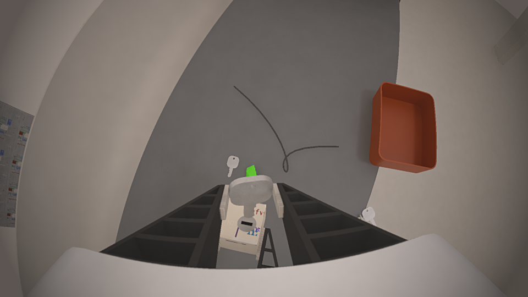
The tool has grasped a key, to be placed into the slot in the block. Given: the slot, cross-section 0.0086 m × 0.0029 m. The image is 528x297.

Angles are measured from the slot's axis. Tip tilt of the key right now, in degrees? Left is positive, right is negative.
+3.0°

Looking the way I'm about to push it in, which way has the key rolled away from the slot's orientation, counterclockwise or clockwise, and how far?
Counterclockwise, 23.6°.

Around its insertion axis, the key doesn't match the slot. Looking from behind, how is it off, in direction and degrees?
Counter-clockwise by 23.6°

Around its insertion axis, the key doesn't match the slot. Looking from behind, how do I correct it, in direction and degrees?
Clockwise by 23.6°

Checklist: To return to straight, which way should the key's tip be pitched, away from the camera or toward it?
The tip should be pitched 4.4° toward the camera.

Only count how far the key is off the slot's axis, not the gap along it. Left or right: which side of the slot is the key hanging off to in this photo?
right

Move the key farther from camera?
No

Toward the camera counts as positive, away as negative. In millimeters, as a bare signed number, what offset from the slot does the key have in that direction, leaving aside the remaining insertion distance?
-1.7

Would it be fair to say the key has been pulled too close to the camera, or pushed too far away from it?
pushed
